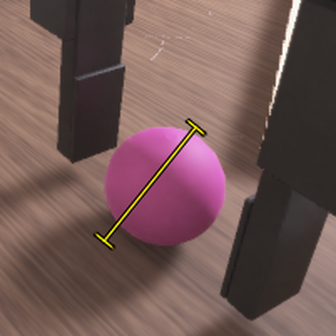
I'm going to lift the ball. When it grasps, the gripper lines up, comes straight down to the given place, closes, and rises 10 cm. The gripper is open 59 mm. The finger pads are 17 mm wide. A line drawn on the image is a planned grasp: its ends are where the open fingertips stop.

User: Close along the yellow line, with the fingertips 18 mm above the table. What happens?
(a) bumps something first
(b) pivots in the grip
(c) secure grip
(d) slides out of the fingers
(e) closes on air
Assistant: c
